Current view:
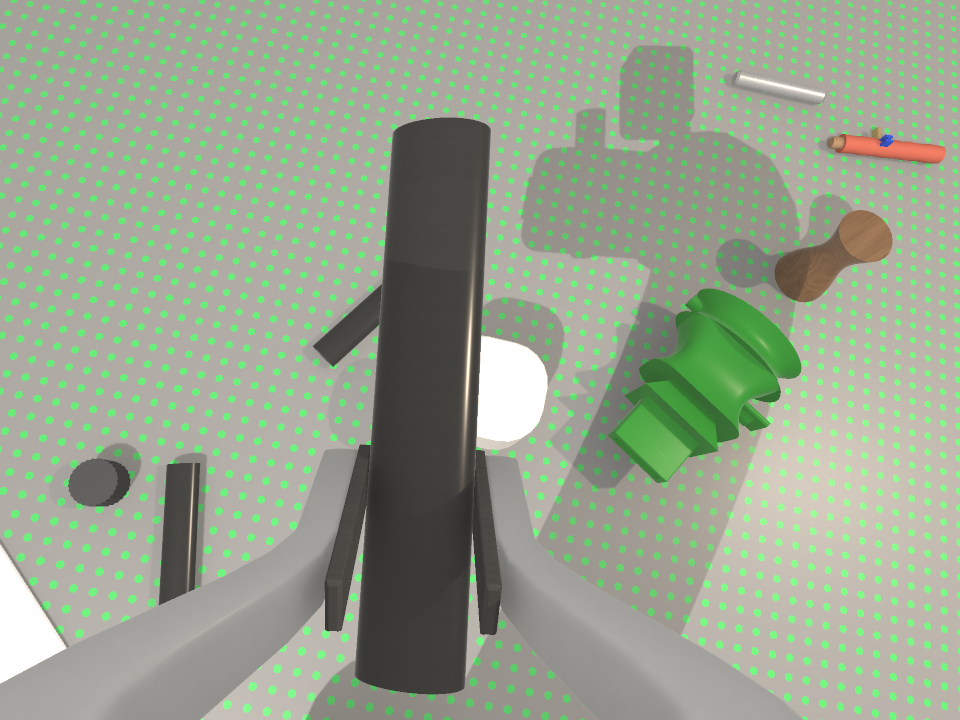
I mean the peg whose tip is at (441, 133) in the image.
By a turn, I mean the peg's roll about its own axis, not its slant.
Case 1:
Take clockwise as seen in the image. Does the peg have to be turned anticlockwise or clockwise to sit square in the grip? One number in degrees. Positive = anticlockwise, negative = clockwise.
-22.1

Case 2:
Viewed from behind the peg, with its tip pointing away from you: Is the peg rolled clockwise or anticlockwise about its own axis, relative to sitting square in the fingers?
Anticlockwise

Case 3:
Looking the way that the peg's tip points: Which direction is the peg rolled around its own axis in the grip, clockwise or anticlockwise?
Anticlockwise
